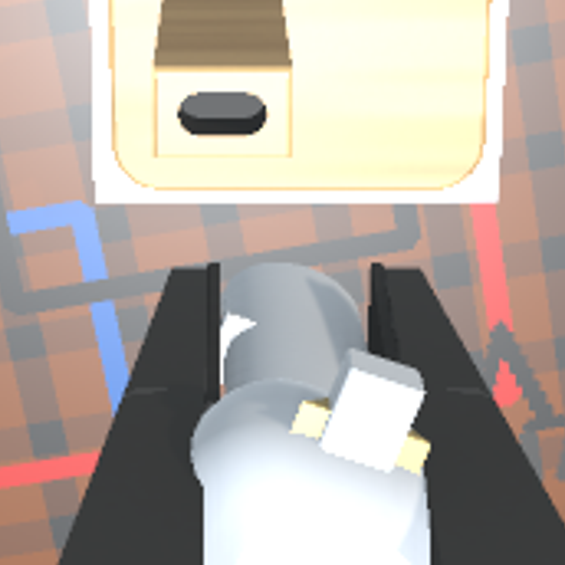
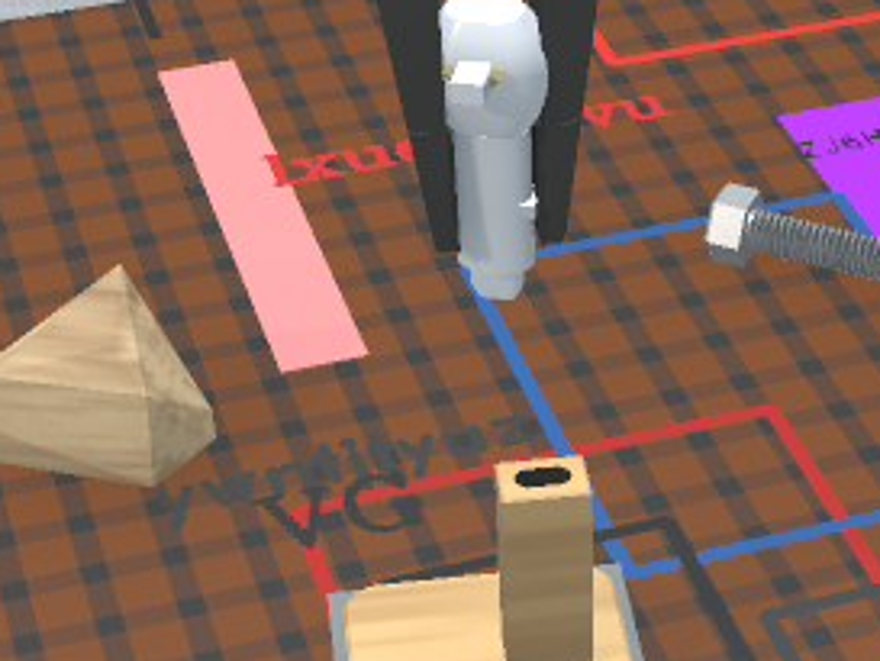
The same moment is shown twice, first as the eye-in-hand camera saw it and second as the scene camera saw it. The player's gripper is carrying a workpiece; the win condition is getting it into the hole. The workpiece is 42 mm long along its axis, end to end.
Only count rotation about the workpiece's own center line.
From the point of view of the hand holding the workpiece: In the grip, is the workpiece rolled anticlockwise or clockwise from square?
Clockwise

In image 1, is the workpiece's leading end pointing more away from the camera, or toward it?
Away

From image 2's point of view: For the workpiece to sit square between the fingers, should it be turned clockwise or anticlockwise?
Anticlockwise

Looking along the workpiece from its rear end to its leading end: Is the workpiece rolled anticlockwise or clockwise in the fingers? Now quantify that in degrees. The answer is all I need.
Clockwise, 20.1 degrees
